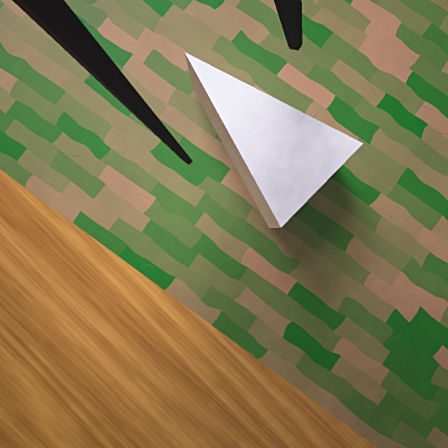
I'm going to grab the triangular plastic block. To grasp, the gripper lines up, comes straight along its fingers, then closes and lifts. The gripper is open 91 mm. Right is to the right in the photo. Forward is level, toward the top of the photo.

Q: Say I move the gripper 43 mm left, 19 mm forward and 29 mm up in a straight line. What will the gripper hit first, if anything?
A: Nothing
